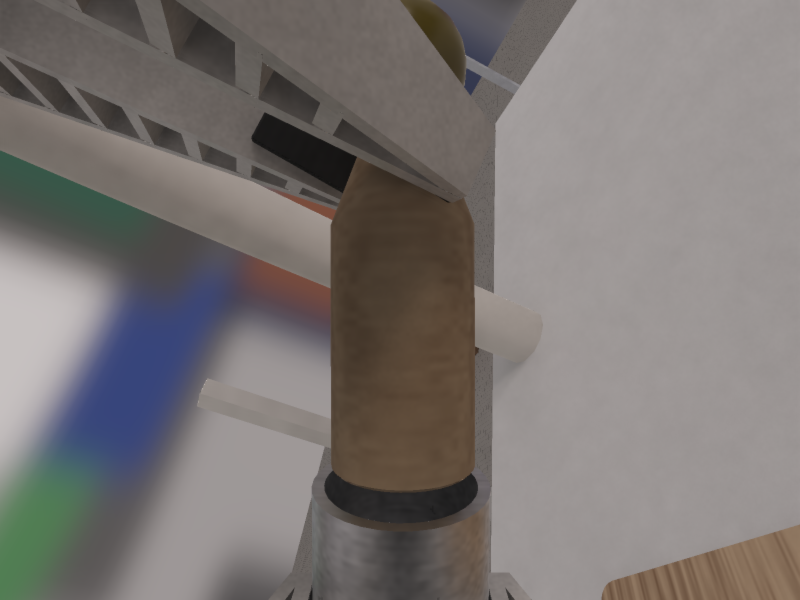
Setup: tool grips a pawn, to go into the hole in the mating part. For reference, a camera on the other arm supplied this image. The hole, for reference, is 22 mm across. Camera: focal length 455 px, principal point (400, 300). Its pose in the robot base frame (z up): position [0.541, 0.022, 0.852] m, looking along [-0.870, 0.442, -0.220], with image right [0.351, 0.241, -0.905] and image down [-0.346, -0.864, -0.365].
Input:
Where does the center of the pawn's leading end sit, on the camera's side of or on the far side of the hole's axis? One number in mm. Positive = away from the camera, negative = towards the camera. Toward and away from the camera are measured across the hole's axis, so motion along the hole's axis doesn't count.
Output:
2.5

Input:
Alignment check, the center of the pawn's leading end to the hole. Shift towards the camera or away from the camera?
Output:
Towards

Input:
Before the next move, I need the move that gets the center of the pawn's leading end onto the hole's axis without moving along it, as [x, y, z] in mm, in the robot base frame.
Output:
[2.0, -1.3, 0.7]

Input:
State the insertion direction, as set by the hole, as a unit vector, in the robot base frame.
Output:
[-0.40, -0.84, -0.37]

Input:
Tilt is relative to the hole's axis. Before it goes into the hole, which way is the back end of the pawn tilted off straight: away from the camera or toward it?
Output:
The back end is tilted 3° away from the camera.

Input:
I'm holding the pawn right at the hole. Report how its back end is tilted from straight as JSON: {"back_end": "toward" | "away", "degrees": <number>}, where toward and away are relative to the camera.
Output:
{"back_end": "away", "degrees": 3}

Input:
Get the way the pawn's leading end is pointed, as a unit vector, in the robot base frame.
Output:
[-0.35, -0.86, -0.37]

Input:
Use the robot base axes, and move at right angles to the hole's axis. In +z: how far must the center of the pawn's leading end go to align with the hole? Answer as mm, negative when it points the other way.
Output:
0.7

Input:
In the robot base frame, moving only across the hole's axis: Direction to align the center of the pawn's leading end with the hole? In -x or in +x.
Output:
+x

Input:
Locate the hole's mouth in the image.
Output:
(401, 481)

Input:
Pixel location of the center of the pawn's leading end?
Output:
(403, 463)

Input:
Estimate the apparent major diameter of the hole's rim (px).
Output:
154 px

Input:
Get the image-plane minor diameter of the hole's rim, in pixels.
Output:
71 px

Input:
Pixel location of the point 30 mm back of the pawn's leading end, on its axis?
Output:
(402, 263)

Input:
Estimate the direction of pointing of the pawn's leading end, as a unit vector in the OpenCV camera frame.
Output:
[0.00, 1.00, 0.00]

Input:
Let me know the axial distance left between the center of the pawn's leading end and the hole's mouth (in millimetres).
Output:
1.5 mm

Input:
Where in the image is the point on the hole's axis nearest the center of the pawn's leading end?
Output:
(401, 471)

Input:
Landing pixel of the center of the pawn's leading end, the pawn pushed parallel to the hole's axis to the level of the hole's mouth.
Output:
(402, 473)

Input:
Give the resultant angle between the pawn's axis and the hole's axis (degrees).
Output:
3°
